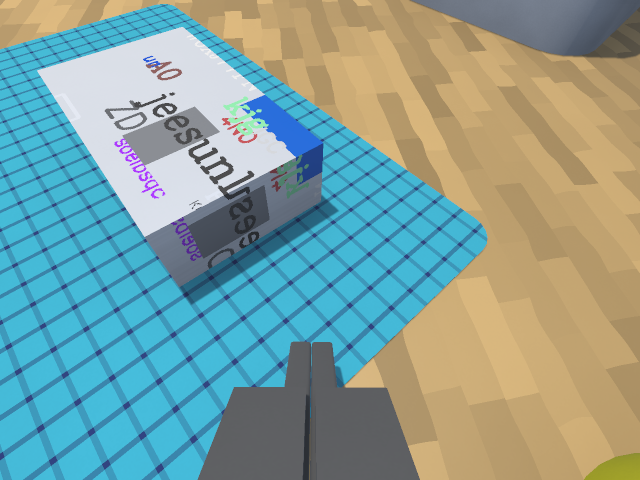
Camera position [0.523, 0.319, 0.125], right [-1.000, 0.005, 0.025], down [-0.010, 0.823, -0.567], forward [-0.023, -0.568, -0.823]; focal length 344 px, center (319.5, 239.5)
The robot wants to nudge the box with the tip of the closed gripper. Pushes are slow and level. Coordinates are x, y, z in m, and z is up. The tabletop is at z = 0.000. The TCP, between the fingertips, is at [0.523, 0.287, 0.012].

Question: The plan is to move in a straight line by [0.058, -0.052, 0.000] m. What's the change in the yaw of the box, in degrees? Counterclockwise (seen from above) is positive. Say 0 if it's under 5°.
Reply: -12

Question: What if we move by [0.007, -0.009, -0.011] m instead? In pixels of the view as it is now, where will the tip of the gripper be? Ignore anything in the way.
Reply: [293, 337]
